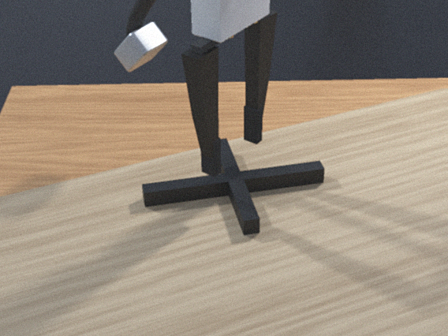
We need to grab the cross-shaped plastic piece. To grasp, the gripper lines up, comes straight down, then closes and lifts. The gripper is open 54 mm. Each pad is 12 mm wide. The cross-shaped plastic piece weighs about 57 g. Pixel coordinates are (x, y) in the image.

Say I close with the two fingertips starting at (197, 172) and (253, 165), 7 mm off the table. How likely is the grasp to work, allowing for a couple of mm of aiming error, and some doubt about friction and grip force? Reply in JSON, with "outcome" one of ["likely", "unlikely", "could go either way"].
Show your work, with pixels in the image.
Way in: clear.
The fingers overlap it by 9 mm from their tips.
Width at the pads: 14 mm
Once gripped, the pads press on it head-on.
Weight: about 57 g
Center of mass: (234, 183), 26 mm horizontally from the middle of where it's gripped
The pads can hold that.
Answer: {"outcome": "likely"}
